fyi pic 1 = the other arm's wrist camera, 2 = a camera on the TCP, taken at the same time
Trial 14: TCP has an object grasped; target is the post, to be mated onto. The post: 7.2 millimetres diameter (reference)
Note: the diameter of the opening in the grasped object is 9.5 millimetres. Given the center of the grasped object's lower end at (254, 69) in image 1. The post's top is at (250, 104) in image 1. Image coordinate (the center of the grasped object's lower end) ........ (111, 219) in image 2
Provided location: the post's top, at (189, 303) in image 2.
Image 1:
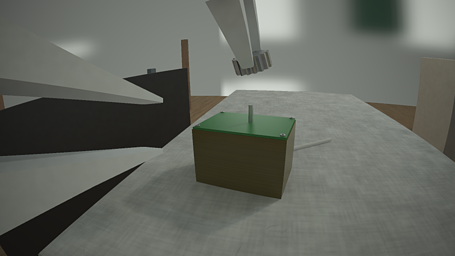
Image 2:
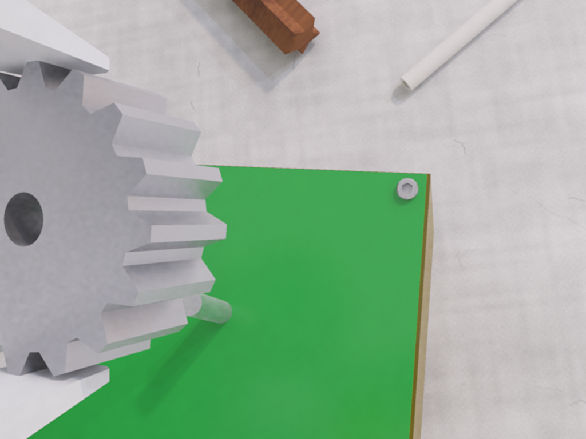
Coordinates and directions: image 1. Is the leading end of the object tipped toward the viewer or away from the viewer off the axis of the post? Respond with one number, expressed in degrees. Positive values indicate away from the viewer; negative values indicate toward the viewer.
10

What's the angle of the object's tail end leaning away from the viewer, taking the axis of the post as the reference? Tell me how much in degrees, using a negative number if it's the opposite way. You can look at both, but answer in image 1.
-10

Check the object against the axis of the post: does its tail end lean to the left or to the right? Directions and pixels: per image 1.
Left

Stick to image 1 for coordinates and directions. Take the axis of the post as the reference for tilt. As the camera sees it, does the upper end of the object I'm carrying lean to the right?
No

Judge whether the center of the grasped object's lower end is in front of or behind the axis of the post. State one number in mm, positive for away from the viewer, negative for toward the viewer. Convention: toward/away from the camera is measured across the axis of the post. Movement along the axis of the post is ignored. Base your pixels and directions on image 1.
11

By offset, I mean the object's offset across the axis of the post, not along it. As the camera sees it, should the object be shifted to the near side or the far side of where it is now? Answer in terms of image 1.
the near side
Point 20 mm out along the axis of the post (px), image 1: (250, 91)
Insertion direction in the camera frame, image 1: [0.03, 0.95, 0.30]
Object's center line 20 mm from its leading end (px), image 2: (34, 219)
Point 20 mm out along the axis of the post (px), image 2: (159, 294)
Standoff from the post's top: 51 mm
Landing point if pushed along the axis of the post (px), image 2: (200, 261)
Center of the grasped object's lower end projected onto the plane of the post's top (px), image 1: (254, 103)

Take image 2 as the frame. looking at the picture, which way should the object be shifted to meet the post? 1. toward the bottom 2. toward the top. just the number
1
